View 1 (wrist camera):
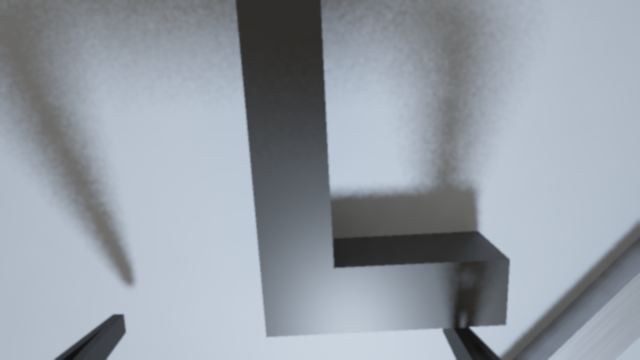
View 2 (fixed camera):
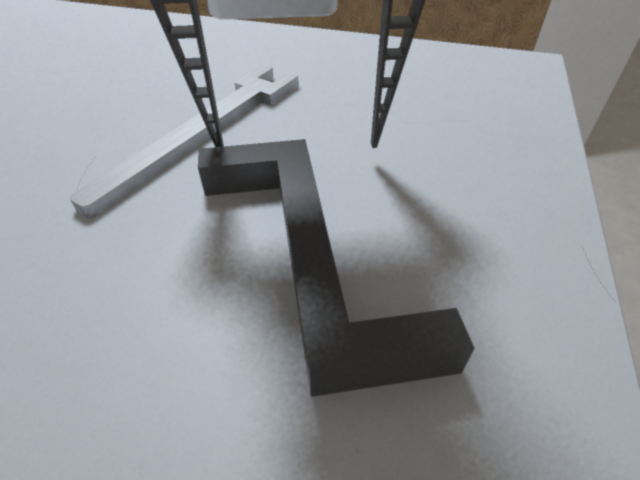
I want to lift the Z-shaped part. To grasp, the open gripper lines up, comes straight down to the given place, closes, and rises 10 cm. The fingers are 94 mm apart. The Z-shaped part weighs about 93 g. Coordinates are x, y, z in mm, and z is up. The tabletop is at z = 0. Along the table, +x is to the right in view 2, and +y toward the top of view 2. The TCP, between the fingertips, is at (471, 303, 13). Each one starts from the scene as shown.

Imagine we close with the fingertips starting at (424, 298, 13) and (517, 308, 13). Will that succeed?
No

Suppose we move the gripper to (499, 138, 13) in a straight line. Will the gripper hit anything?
Yes

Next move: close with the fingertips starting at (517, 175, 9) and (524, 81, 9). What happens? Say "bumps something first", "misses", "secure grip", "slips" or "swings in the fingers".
secure grip

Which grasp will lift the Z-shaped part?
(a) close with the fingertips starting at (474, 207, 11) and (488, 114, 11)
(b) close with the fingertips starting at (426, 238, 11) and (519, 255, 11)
(b)

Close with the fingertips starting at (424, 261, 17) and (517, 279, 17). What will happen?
It's held firmly, and lifts cleanly.

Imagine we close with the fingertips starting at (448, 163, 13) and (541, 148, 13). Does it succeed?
No

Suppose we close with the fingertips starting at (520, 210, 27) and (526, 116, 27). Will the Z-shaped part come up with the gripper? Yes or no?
No

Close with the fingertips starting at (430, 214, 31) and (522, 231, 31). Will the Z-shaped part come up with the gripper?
No

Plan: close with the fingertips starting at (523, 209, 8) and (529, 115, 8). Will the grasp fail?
No

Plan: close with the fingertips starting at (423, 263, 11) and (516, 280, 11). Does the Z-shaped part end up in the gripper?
Yes
